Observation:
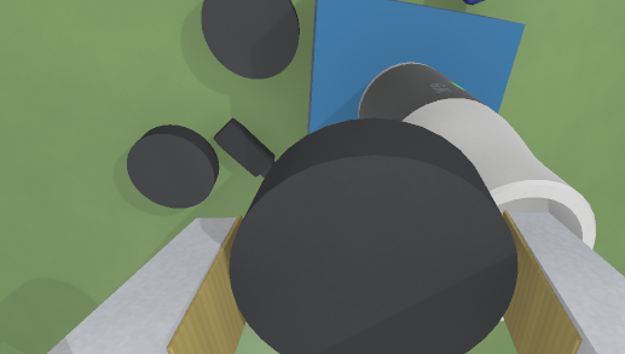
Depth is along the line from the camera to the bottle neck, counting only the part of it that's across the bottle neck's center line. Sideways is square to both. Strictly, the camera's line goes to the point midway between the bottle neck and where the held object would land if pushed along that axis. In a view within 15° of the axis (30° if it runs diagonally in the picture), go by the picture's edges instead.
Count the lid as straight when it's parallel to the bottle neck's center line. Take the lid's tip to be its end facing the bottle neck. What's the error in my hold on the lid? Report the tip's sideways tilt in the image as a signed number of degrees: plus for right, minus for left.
7°
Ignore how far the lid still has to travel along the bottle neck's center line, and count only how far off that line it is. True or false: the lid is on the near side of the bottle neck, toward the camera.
True
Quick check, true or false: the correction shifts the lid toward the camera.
False
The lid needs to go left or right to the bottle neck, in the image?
Right
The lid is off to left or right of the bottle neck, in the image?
Left
